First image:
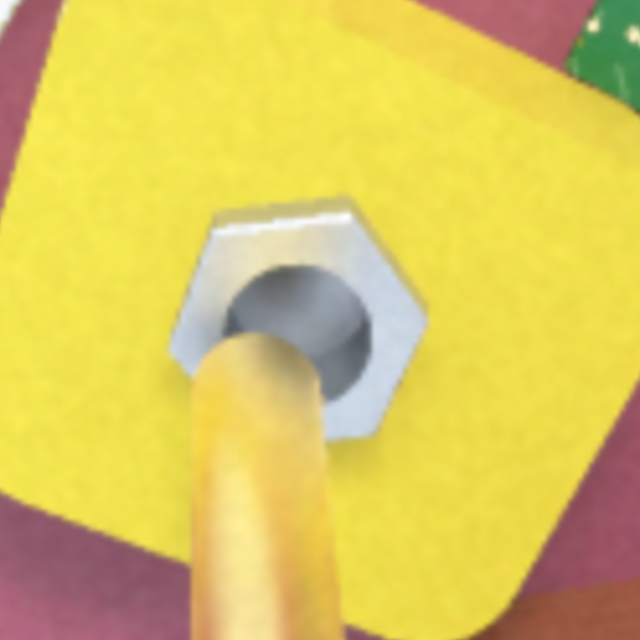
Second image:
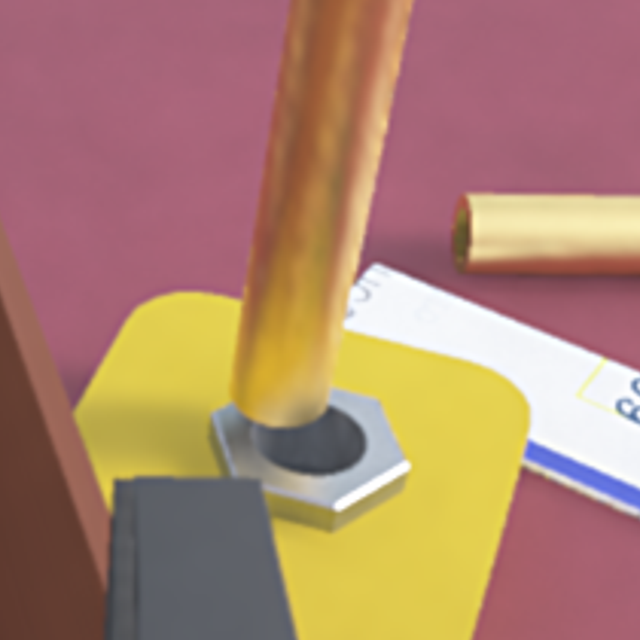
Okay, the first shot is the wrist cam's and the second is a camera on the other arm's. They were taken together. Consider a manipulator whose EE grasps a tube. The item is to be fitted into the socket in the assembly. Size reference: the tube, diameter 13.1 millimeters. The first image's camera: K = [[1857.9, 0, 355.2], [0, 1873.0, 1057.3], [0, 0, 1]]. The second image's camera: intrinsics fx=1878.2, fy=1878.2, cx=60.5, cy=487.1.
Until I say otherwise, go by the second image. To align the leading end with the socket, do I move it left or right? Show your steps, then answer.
Leading end at (278, 392), socket at (309, 437)
Gap along the axis ≈ 4.1 mm
Pushed straight in, it lands at (274, 416)
Its miss has a component of 37.6 px left
Scale that way ≈ 7.67 px/mm
Offset = 37.6 / 7.67 = 4.9 mm
Final answer: right
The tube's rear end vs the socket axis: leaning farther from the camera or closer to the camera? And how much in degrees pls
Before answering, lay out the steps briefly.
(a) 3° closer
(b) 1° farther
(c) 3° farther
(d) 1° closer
Leading end at (278, 392)
50 mm back along its center line: (338, 63)
If it were straight, that would be at (333, 50)
The difference has a component of 11.7 px closer to the camera
At about 4.46 px/mm, that's 11.7 / 4.46 = 2.6 mm
Its rear end leans asin(2.6 / 50) = 3° that way, so its leading end points farther from the camera
Final answer: a
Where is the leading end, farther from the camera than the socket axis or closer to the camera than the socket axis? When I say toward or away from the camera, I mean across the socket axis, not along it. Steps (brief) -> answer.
The second image: leading end at (278, 392), socket at (309, 437)
The first image: leading end at (256, 396), socket at (297, 338)
Let g be the gap along the axis, d the offset away from the second image's camera, and s the offset to the right in the second image
s ≈ -4.9 mm
In the second image it looks 5.1 mm out along the axis: 0.76 g + 0.65 d + 0.01 s = 5.1
In the first image it looks -4.0 mm across the axis (right is positive): -0.98 d + 0.2 s = -4.0
Solving: g = 4.1 mm, d = 3.1 mm
Final answer: farther
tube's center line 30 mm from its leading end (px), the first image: (264, 559)
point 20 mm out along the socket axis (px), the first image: (294, 439)
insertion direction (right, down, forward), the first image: [0.00, -0.73, 0.68]
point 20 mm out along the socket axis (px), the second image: (331, 315)
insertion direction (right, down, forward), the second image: [-0.04, 0.73, 0.68]
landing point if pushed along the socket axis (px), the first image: (257, 376)
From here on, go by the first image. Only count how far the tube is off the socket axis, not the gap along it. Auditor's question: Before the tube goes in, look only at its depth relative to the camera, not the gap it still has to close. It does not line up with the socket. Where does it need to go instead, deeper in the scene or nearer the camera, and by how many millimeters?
Nearer the camera, 4.3 mm
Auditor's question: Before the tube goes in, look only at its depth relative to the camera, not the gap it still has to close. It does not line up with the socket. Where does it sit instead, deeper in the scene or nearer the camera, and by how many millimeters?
Deeper in the scene, 4.3 mm
